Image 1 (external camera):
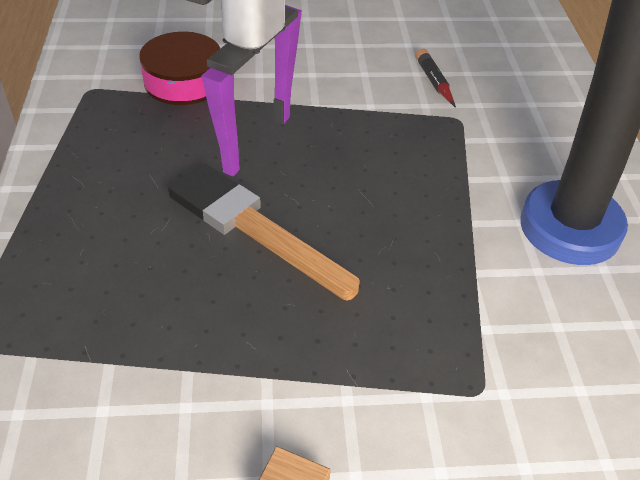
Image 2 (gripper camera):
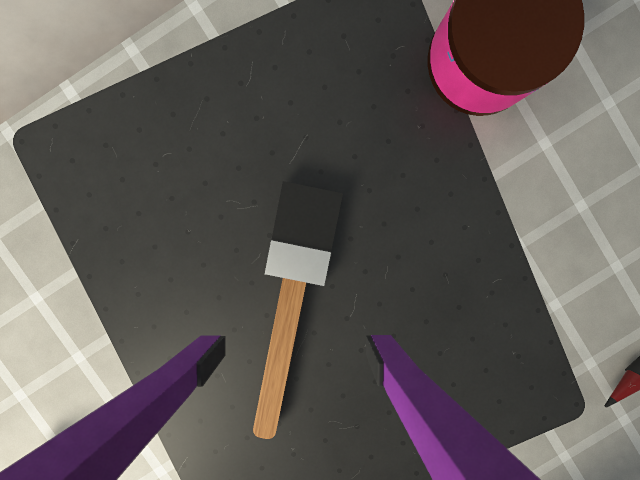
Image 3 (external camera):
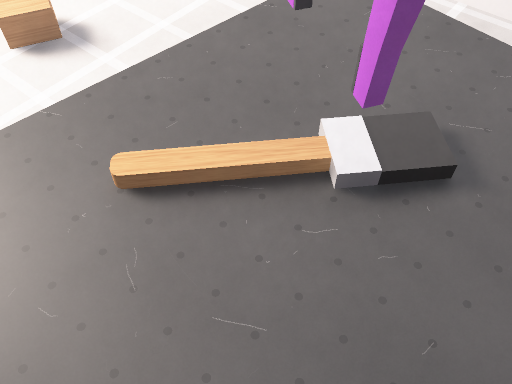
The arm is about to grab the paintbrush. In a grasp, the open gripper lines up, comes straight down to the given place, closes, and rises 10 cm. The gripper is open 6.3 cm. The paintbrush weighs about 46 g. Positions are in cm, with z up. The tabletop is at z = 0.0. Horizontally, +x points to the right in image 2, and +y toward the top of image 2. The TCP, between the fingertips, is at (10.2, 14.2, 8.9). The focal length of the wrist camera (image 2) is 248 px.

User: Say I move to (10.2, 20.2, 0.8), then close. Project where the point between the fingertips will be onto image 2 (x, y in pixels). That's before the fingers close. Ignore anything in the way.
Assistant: (304, 218)

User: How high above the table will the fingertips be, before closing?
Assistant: 0.8 cm

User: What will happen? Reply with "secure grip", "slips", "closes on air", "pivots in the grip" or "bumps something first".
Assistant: secure grip

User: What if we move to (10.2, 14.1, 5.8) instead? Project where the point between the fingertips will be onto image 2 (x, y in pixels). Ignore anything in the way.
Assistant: (300, 321)

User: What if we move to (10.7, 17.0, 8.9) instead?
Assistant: (305, 283)

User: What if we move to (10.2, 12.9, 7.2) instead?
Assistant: (299, 354)

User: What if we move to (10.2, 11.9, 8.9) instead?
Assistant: (296, 394)
